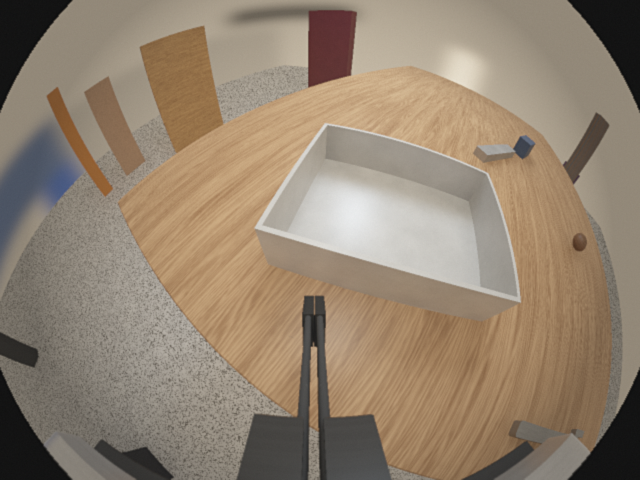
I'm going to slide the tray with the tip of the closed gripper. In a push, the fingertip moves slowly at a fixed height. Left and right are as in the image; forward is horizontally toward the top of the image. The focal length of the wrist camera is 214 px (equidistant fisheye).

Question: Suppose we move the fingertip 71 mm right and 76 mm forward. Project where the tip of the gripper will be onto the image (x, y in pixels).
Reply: [396, 221]

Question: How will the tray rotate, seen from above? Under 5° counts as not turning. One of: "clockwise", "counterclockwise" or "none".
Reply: none

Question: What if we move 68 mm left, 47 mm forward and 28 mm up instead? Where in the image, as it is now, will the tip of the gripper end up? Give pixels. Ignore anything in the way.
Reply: [216, 226]

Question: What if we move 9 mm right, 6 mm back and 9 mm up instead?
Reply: [328, 316]
